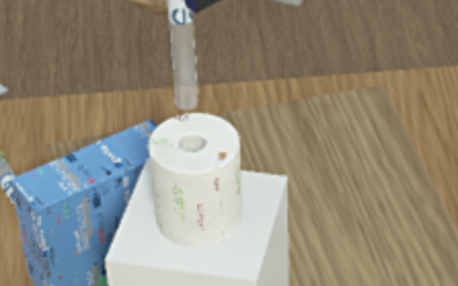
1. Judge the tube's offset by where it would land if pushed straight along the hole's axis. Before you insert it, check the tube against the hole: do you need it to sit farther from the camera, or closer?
Closer
